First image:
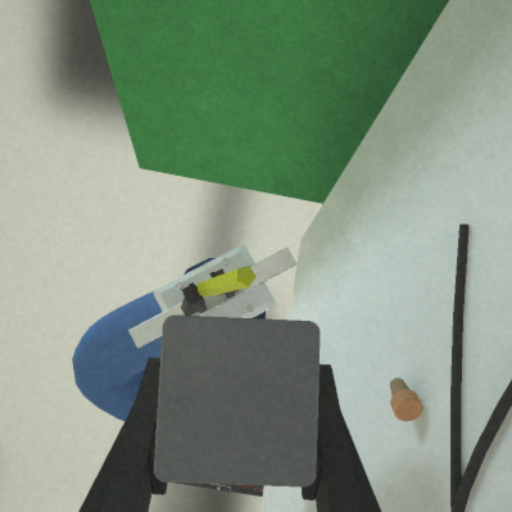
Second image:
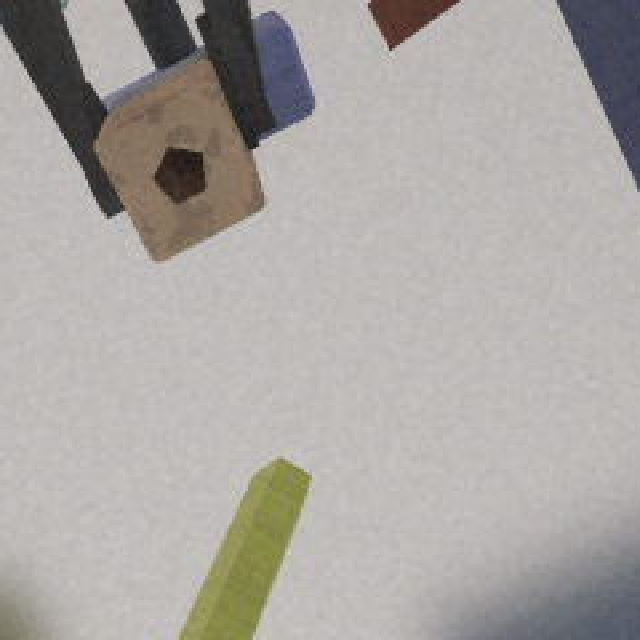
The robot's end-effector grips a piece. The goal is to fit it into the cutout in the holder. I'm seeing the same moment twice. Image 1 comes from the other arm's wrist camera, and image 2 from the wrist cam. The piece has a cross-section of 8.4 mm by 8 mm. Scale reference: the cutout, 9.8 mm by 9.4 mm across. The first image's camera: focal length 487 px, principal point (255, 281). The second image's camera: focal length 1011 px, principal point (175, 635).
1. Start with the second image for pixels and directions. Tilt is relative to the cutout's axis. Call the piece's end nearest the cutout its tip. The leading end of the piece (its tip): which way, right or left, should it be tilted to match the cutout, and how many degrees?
Left, 17°

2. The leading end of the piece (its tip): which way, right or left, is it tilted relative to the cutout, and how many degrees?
Right, 17°

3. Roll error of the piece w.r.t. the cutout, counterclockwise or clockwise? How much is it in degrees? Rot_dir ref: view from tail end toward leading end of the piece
19° clockwise

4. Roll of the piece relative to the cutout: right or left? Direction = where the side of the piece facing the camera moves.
right

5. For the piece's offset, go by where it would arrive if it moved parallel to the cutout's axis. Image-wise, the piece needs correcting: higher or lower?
Higher

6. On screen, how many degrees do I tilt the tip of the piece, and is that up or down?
8°, down
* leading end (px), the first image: (246, 276)
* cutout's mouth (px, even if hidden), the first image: (239, 372)
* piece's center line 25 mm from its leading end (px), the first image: (227, 281)
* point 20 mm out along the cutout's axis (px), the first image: (239, 366)
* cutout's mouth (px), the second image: (181, 175)
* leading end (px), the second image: (284, 482)
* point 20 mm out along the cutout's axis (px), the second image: (179, 199)
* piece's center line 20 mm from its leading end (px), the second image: (247, 569)
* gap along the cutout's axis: 66 mm
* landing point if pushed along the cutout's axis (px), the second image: (259, 329)
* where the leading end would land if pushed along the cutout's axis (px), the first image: (248, 246)

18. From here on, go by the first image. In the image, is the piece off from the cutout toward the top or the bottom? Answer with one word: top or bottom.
top
